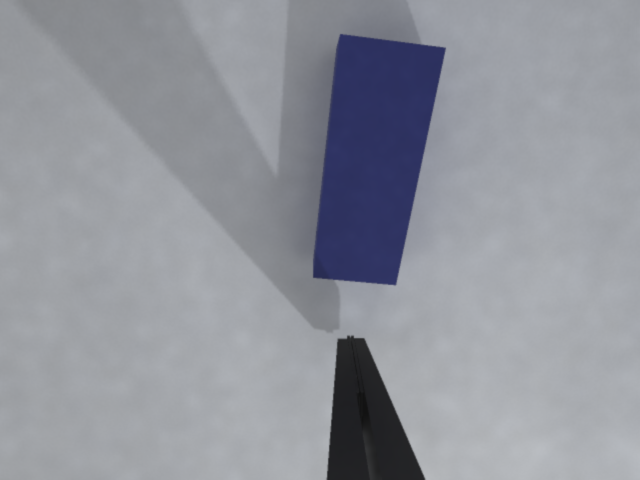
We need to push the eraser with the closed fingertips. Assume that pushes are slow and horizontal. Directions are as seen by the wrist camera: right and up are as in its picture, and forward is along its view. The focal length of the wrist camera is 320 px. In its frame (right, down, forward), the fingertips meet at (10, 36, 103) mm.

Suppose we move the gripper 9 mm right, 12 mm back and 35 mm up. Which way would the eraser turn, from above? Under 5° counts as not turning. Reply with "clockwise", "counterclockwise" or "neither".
counterclockwise
